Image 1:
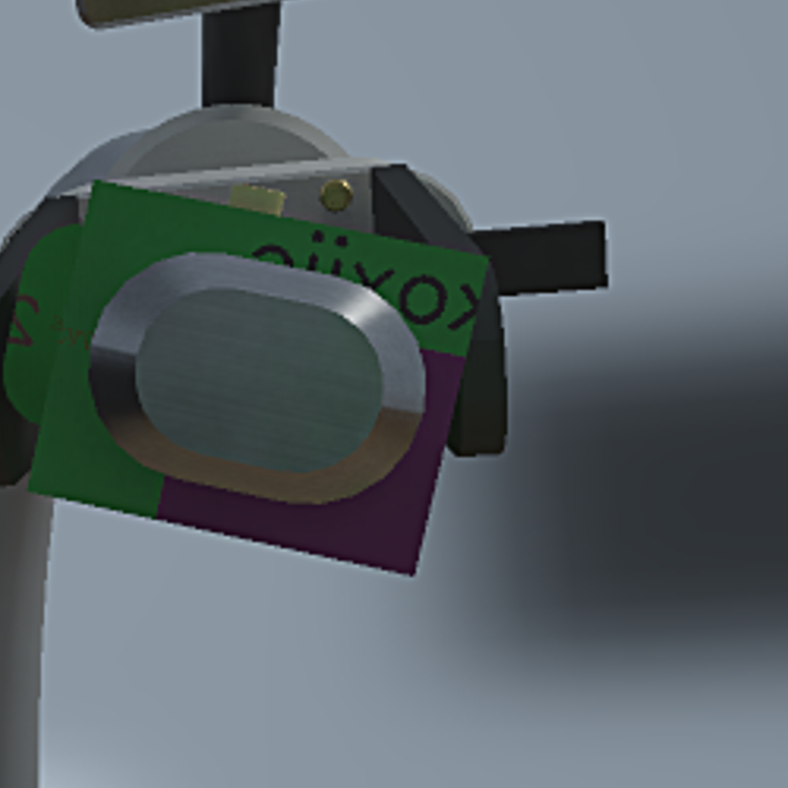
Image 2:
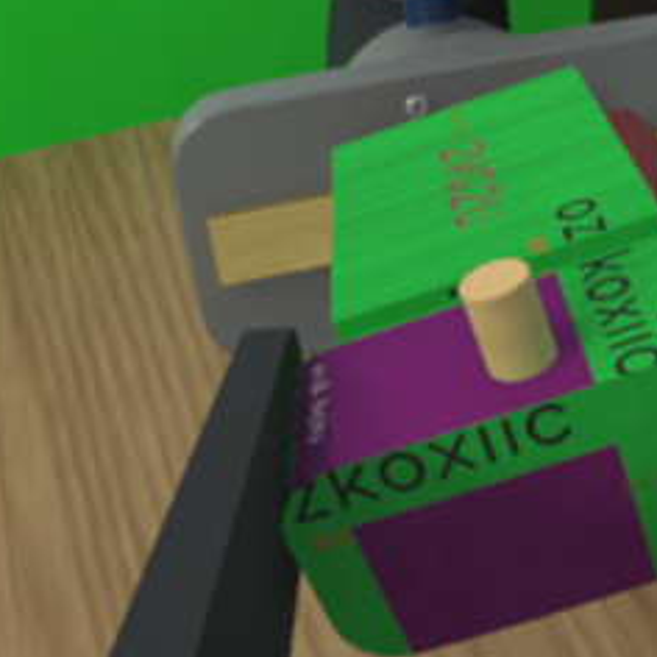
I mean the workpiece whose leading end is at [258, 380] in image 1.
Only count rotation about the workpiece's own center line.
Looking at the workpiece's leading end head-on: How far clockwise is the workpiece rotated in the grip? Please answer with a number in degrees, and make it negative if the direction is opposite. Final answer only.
16
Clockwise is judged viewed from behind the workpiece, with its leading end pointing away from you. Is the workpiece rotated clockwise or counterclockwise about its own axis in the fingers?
counterclockwise
